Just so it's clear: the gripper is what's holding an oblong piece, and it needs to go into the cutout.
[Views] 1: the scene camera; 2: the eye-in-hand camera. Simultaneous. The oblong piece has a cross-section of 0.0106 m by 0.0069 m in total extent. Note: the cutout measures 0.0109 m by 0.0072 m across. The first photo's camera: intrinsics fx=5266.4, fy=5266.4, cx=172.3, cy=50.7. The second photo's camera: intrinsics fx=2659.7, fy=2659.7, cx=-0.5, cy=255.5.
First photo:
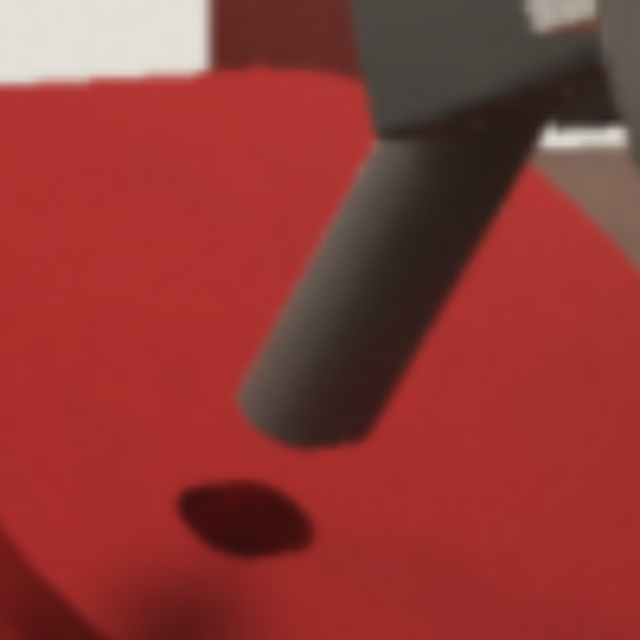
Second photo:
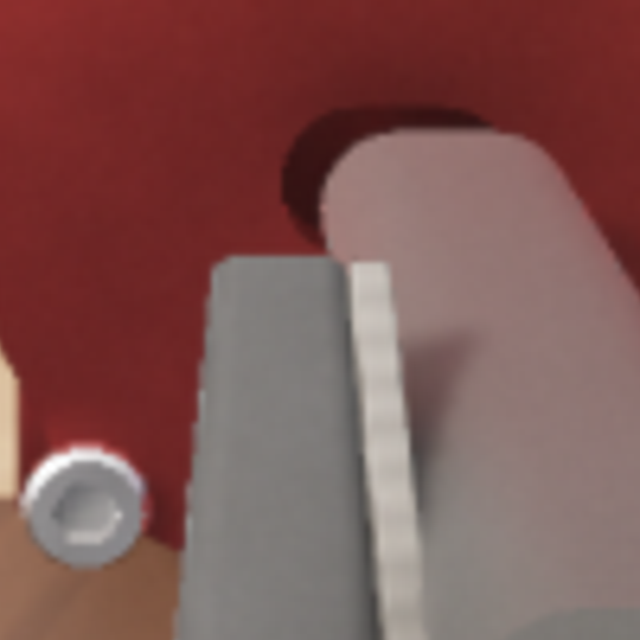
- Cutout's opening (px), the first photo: [246, 519]
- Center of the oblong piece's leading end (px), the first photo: [306, 410]
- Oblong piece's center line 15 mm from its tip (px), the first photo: [401, 242]
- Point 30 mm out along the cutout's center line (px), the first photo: [438, 171]
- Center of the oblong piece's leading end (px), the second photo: [445, 209]
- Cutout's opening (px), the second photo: [398, 182]
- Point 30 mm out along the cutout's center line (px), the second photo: [499, 359]
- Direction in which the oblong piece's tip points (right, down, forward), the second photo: [0.05, -0.27, 0.96]
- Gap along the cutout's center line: 8.9 mm
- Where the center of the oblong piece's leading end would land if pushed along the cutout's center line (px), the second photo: [418, 168]
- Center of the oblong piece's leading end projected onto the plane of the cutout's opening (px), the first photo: [250, 510]

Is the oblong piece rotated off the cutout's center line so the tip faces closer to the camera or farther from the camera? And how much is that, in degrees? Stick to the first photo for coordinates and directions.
2° farther

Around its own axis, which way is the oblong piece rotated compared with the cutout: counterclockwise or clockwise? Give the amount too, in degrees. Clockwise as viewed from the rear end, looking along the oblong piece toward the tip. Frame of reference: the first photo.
0°

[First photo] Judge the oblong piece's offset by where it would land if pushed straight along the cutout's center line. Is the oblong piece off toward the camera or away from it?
away

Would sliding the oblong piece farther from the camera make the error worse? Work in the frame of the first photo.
Yes
